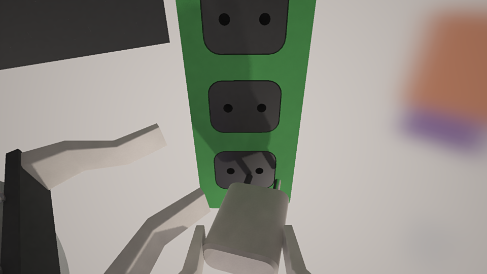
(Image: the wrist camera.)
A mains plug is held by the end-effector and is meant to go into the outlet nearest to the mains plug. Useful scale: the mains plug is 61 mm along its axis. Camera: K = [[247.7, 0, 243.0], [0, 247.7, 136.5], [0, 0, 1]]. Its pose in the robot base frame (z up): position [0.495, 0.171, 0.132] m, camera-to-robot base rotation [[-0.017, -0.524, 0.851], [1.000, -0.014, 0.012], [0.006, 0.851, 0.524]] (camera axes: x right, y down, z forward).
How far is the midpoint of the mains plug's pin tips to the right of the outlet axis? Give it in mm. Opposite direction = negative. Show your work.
Tip at (263, 178), outlet at (245, 171)
Gap along the axis ≈ 3.1 mm
Pushed straight in, it lands at (263, 175)
Its miss has a component of 18.0 px right
Scale that way ≈ 1.5 px/mm
Offset = 18.0 / 1.5 = 12.0 mm
Answer: 12.0

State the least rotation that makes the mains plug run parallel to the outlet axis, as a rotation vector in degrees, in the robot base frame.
[0, -1, -15]

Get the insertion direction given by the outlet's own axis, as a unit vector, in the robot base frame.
[1.00, 0.01, 0.00]

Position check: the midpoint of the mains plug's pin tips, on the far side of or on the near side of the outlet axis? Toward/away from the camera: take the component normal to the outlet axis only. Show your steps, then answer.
Tip at (263, 178), outlet at (245, 171)
Gap along the axis ≈ 3.1 mm
Pushed straight in, it lands at (263, 175)
Its miss has a component of 5.2 px to the far side
Scale that way ≈ 1.16 px/mm
Offset = 5.2 / 1.16 = 4.5 mm
Answer: Far side

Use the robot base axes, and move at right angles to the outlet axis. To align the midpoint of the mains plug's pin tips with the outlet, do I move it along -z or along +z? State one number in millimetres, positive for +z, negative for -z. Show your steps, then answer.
Move right ≈ -12.0 mm, along [-0.01, 1.00, -0.07]
Move to the far side ≈ -4.5 mm, along [0.00, 0.07, 1.00]
z: -12.0 × -0.07 + -4.5 × 1.0 = -3.7 mm
Answer: -3.7

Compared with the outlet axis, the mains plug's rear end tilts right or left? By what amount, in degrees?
15° left

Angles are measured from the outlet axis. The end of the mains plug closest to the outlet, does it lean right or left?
It leans right.

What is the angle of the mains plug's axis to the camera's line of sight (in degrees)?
43

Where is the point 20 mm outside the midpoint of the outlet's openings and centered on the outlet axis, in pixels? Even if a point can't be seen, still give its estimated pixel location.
(245, 192)

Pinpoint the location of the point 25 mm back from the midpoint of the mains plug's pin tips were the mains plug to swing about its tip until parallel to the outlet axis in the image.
(266, 207)

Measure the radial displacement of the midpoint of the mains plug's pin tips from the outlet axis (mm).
12.8
